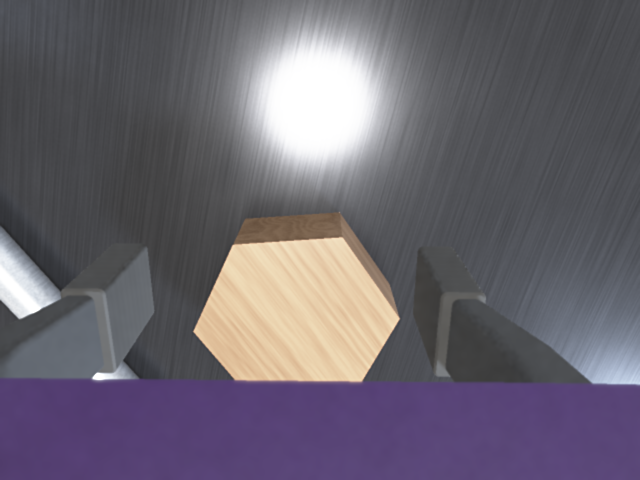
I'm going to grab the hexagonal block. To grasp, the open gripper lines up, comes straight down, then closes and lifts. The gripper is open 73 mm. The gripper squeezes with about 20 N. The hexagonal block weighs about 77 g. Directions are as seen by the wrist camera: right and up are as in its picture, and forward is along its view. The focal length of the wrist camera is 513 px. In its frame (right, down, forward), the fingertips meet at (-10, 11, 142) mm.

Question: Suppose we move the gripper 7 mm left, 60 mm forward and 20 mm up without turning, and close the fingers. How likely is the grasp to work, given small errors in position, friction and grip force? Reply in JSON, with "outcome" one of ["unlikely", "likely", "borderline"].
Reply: {"outcome": "borderline"}

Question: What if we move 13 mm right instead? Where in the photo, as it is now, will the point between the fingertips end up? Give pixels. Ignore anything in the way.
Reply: (329, 280)

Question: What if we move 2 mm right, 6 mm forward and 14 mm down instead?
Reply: (291, 326)

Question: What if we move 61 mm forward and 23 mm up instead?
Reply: (294, 210)

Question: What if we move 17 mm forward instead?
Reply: (287, 276)
